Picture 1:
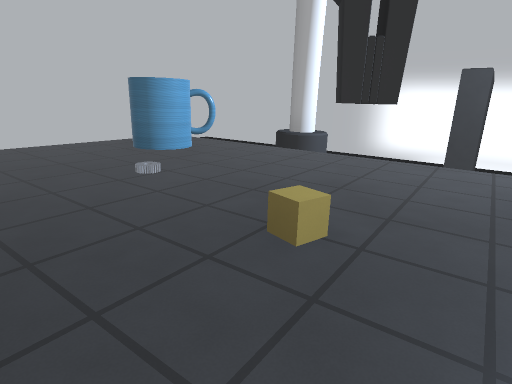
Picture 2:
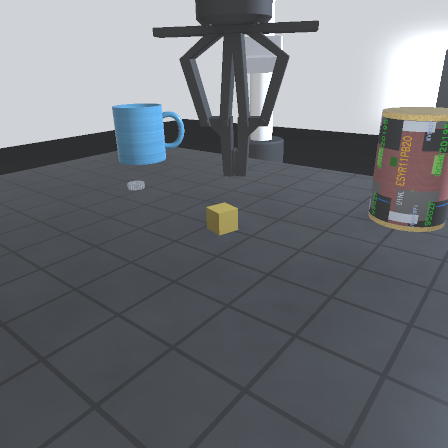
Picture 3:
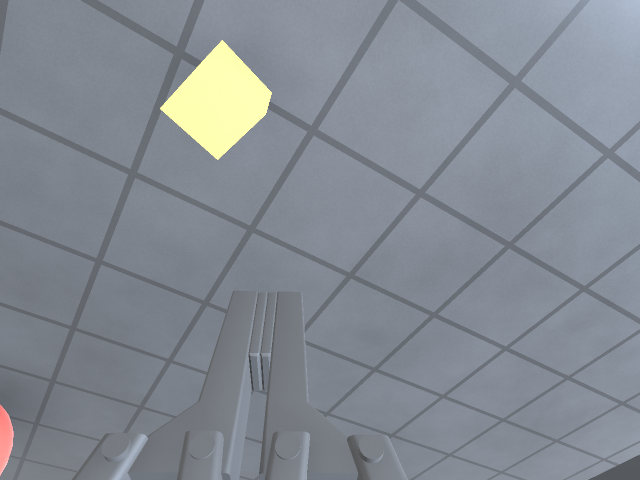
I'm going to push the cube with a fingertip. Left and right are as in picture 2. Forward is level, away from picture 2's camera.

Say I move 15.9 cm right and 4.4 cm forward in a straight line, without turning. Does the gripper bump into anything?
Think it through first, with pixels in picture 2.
Path of the gripper's tip: (235, 174) to (401, 158)
Height above the table: 6.9 cm to 6.9 cm
After 13.2 cm, a finger hits the can at (405, 114).
Answer: Yes
